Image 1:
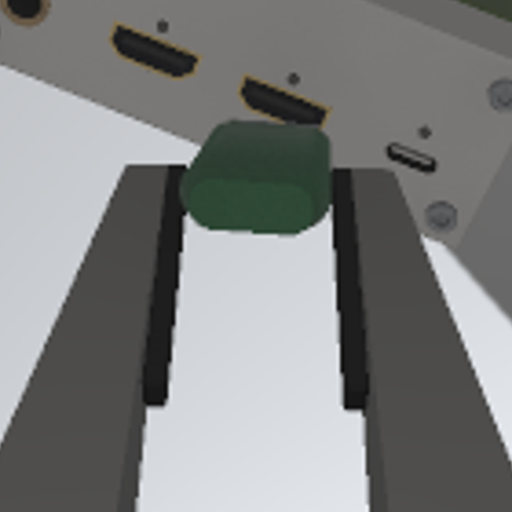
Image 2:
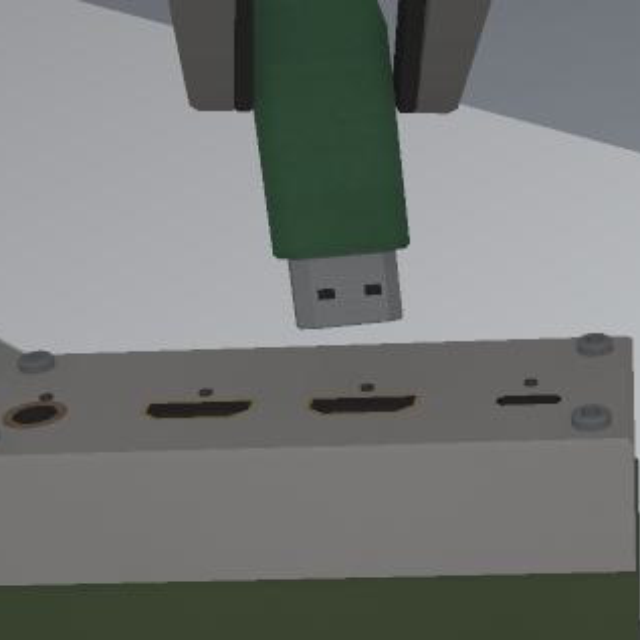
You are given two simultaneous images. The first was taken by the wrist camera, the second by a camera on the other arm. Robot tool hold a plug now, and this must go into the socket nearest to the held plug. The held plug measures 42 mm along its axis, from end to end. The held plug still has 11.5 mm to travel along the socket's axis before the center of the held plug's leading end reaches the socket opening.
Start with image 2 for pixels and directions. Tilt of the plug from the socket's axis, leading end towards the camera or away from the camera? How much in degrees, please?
Towards, 16 deg
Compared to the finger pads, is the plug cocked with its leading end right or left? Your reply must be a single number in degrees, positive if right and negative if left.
4
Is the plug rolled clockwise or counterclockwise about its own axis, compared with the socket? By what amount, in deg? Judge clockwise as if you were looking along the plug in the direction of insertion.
Counterclockwise, 19 deg
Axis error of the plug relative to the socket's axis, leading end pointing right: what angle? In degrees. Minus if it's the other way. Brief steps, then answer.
Leading end at (351, 324)
30 mm back along its center line: (321, 80)
If it were straight, that would be at (318, 86)
The difference has a component of 4.3 px right
At about 8.13 px/mm, that's 4.3 / 8.13 = 0.5 mm
Its rear end leans asin(0.5 / 30) = 1° that way, so its leading end points left
=> -1
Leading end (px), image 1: (273, 136)
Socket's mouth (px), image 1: (281, 105)
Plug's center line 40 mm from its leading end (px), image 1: (251, 203)
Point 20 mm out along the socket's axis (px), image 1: (265, 163)
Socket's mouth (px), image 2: (361, 405)
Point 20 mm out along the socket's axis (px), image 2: (342, 262)
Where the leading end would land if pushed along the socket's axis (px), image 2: (362, 404)
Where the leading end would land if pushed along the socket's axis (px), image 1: (282, 104)
